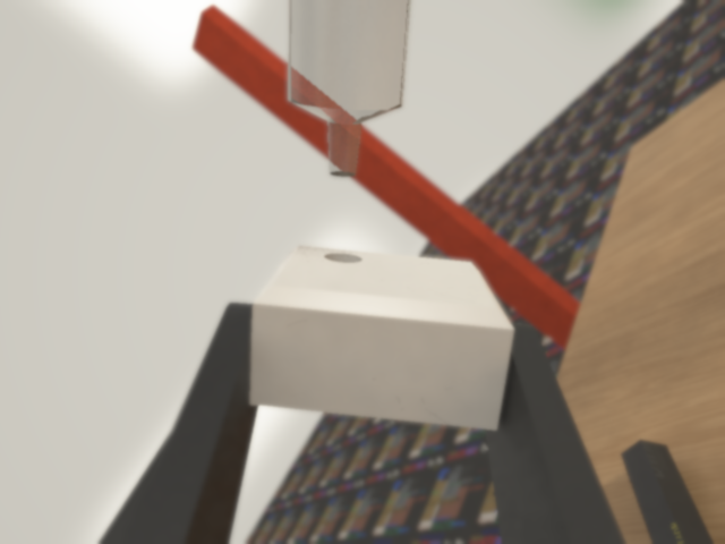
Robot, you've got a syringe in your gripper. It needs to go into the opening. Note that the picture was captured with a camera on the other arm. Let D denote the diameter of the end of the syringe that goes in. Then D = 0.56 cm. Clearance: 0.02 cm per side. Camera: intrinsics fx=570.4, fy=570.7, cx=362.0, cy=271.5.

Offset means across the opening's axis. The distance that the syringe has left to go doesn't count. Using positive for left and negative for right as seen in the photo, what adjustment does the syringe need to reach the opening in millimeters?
-1.3 mm
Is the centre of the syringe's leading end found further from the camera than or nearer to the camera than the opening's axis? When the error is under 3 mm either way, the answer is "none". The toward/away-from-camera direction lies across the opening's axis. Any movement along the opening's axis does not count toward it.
Further
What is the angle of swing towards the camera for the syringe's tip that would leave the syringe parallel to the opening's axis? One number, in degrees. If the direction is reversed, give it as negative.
7
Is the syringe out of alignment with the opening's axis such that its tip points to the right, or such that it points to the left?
Right
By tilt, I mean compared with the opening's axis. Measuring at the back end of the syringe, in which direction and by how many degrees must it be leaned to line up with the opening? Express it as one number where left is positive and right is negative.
-2°
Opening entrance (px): [343, 257]
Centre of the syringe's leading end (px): [342, 174]
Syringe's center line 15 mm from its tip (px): [346, 80]
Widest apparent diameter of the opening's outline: 38 px
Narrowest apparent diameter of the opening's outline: 9 px
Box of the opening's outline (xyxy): [324, 253, 362, 262]
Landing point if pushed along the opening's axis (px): [336, 243]
